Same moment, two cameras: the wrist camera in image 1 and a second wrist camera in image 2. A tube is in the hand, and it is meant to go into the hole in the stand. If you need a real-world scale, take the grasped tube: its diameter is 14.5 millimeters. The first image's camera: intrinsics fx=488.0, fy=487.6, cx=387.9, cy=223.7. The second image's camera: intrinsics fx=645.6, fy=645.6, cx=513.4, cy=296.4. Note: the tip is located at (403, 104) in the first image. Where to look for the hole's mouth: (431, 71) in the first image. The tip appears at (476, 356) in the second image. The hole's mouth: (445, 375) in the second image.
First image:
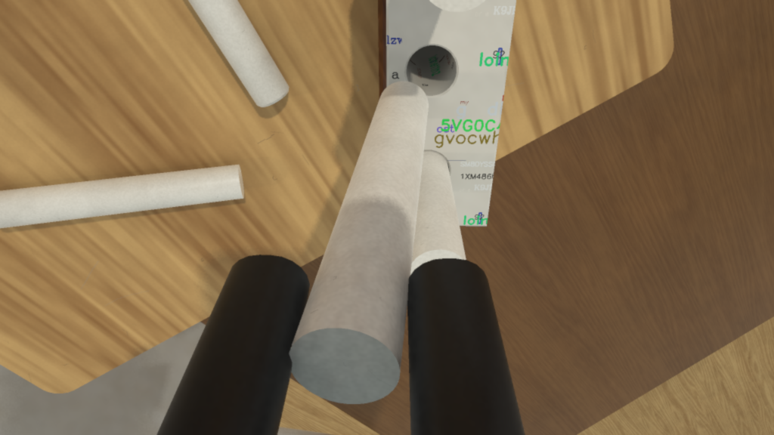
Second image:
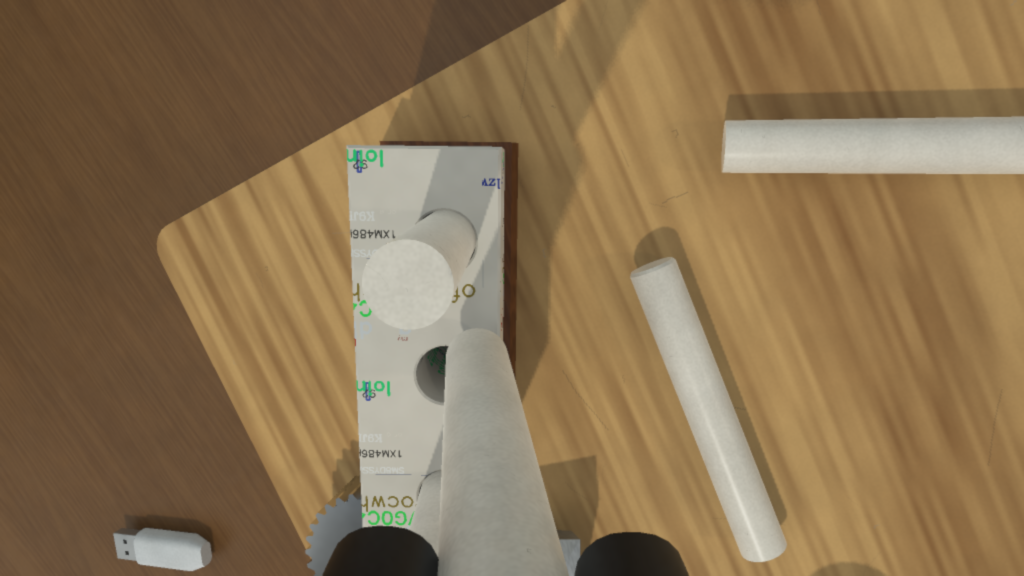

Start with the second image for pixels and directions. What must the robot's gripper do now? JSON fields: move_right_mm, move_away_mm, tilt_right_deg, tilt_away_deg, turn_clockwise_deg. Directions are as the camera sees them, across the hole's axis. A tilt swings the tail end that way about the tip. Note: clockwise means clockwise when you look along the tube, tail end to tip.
{"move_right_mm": -6.2, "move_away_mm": 9.1, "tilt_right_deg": -5, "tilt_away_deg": 1, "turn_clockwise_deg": 0}
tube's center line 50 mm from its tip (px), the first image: (384, 187)
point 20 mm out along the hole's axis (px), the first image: (436, 94)
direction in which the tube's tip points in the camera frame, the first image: [0.11, -0.55, 0.83]
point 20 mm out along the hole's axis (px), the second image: (436, 405)
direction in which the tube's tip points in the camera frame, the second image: [-0.09, -0.21, 0.97]
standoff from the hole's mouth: 8 mm
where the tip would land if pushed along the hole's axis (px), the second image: (478, 347)
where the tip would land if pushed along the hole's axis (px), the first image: (403, 95)
